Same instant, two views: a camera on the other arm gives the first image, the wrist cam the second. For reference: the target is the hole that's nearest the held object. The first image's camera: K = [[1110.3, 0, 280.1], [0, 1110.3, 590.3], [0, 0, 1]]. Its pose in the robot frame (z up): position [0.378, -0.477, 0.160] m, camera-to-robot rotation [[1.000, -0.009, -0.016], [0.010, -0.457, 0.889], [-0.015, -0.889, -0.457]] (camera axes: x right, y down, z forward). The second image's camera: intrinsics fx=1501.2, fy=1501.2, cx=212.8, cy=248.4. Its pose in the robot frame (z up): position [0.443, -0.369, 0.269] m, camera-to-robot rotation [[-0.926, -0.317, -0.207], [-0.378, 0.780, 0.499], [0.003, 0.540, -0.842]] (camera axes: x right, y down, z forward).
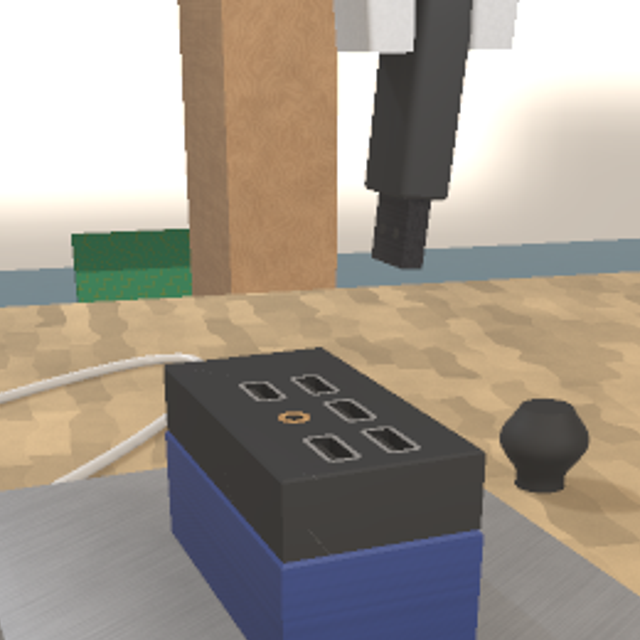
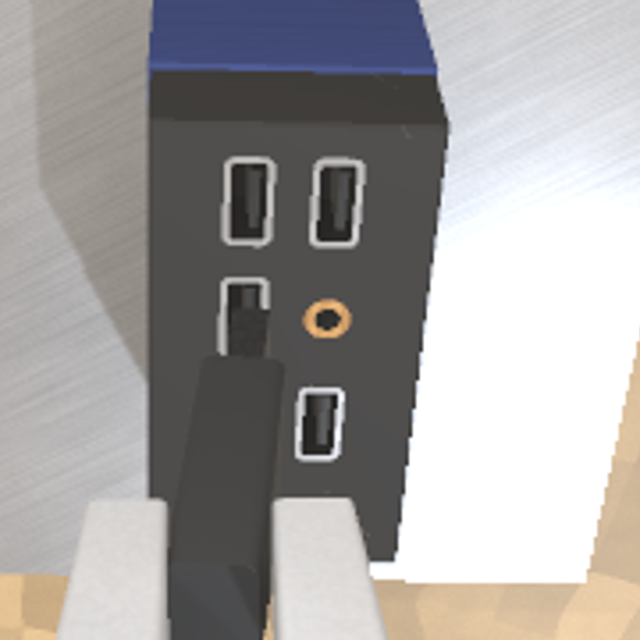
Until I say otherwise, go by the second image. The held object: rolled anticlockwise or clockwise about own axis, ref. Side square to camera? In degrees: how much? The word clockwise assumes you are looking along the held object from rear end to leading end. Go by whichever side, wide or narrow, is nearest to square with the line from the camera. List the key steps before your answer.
Across its leading end, its midline runs from x=233, y=345 to x=269, y=347
Square to the camera, that would run from x=233, y=344 to x=269, y=349
So it's rolled about 6° anticlockwise
So: Anticlockwise, 6°
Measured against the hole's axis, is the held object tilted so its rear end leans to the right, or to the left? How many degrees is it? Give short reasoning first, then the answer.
Leading end at x=251, y=346
30 mm back along its center line: x=227, y=514
If it were straight, that would be at x=258, y=515
The difference has a component of 30.4 px to the left
At about 9.46 px/mm, that's 30.4 / 9.46 = 3.2 mm
Its rear end leans asin(3.2 / 30) = 6° that way, so its leading end points to the right
So: Left, 6°
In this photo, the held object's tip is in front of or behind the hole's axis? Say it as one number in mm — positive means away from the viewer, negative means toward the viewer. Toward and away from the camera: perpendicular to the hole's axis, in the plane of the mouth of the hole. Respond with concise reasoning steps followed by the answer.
The second image: leading end at x=251, y=346, hole at x=248, y=202
The first image: leading end at x=396, y=263, hole at x=390, y=439
Let g be the gap along the axis, d the offset away from the second image's camera, and s the offset to the right in the second image
s ≈ -0.4 mm
In the second image it looks 17.7 mm out along the axis: 0.51 g + 0.86 d = 17.7
In the first image it looks 31.8 mm out along the axis: 0.94 g + 0.29 d - 0.17 s = 31.8
Solving: g = 33.5 mm, d = 0.7 mm
So: +0.7
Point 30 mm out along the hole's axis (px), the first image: x=395, y=284
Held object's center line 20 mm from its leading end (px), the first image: x=410, y=146
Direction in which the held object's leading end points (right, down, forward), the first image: [-0.09, 0.90, 0.42]
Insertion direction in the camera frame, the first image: [0.01, 0.89, 0.46]
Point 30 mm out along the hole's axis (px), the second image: x=253, y=326
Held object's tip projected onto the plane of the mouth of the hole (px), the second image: x=245, y=205
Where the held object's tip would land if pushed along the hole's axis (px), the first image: x=390, y=438
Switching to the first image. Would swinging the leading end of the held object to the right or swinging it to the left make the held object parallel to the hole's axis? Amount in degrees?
Right, 5°
